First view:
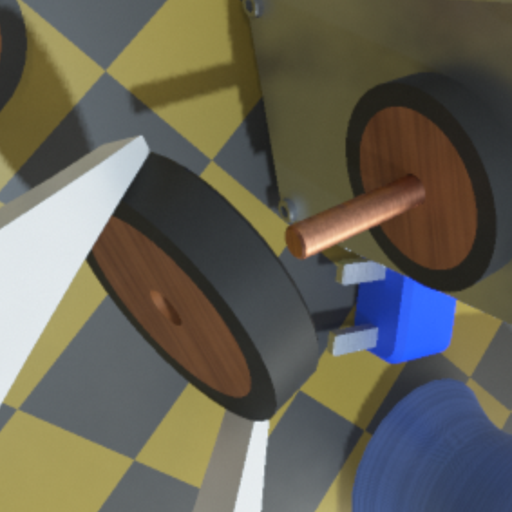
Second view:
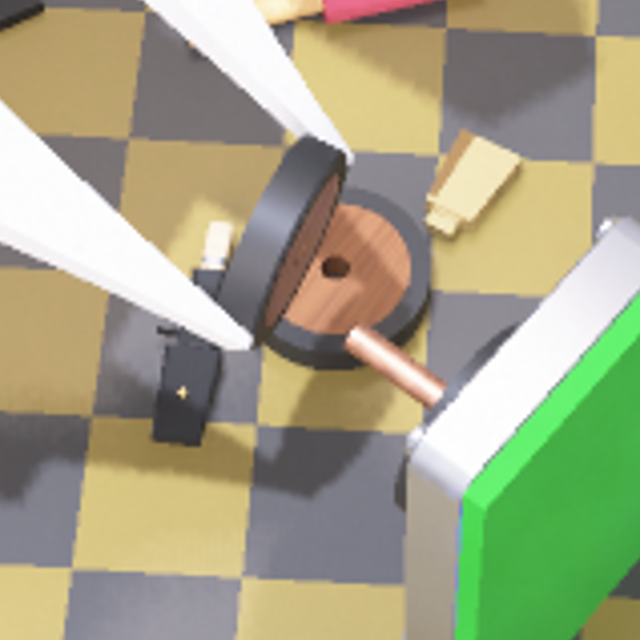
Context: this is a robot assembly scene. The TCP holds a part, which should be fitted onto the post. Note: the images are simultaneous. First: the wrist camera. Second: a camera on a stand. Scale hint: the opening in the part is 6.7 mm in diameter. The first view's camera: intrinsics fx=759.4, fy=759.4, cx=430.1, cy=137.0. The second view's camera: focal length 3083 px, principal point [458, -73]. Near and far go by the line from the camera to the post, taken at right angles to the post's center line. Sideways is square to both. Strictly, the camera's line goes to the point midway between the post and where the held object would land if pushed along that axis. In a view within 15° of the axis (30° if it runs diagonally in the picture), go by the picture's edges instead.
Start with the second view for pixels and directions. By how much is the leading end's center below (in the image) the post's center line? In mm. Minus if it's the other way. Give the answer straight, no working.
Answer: -7.5
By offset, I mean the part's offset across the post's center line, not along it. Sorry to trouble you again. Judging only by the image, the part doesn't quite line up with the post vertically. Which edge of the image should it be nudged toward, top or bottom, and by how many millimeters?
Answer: Bottom, 7.5 mm
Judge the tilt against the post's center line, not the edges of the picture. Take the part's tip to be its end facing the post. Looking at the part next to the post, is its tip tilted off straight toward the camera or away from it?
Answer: Its tip is tilted off away from the camera.
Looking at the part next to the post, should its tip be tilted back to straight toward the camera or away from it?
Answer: Its tip should be tilted back toward the camera.
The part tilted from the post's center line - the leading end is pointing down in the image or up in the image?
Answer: Up
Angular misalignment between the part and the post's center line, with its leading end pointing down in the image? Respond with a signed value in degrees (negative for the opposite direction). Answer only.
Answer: -10.6
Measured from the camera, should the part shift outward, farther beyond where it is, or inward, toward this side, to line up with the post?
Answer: Outward
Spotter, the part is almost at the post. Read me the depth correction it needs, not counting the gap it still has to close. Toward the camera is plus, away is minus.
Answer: -3.8 mm
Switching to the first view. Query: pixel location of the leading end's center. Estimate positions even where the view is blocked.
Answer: [214, 267]
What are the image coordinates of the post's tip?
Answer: [293, 243]
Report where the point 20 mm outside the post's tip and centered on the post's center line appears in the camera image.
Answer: [188, 291]
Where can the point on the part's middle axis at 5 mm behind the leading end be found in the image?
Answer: [189, 289]
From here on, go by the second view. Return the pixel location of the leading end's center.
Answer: [302, 251]
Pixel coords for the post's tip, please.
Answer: [352, 334]
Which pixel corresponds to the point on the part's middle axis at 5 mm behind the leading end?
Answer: [280, 241]
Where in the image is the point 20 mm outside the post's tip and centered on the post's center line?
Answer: [277, 279]
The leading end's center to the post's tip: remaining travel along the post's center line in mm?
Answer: 17.7 mm
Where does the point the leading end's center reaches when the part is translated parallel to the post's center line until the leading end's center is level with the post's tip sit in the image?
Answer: [369, 300]
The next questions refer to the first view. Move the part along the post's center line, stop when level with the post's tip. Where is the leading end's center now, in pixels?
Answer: [310, 225]
